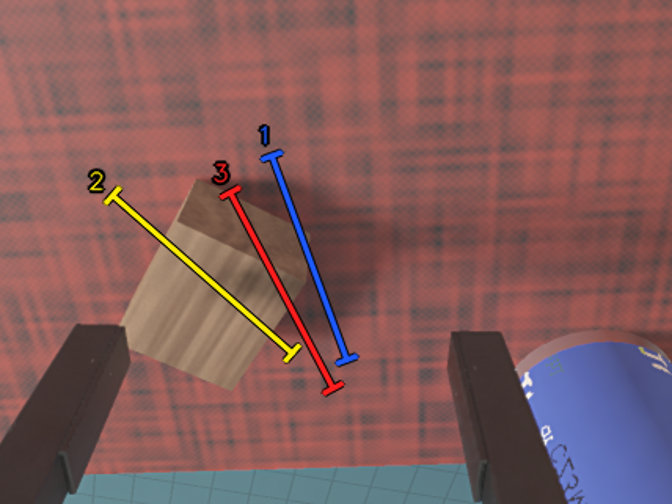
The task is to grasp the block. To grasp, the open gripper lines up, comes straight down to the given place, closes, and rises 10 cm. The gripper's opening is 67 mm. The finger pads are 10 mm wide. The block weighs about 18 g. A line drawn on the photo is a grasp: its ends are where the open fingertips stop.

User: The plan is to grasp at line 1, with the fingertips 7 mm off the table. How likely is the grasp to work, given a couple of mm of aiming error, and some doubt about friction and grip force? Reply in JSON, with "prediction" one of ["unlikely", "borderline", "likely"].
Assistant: {"prediction": "unlikely"}
